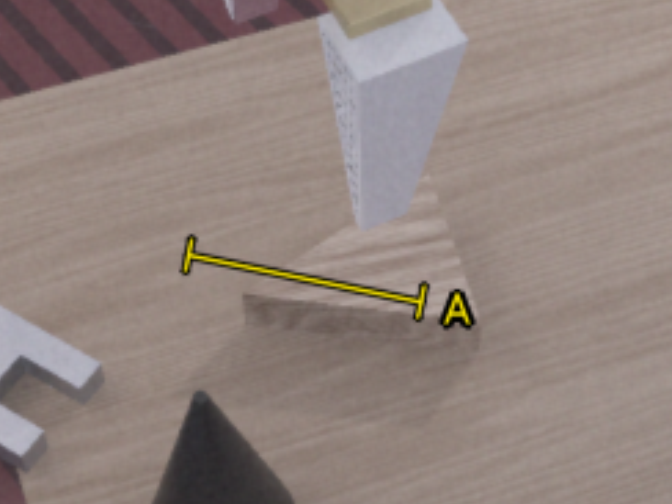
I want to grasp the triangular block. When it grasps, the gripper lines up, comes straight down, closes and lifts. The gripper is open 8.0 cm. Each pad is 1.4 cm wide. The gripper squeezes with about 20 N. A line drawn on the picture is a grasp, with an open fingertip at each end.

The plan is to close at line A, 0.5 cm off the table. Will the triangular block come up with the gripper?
No
